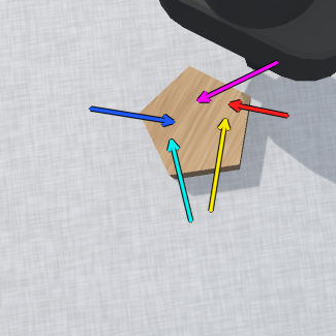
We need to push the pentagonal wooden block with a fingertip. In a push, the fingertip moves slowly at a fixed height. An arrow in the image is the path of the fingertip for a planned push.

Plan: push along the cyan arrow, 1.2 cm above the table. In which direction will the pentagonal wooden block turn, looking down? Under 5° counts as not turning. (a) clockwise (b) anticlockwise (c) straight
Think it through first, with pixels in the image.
The push goes from (190, 220) to (171, 141).
In the image, it goes mostly up.
The center of mass is at (199, 126).
The push's line passes left of the center of mass.
Pushing up, left of the center of mass, turns it clockwise.
Answer: a
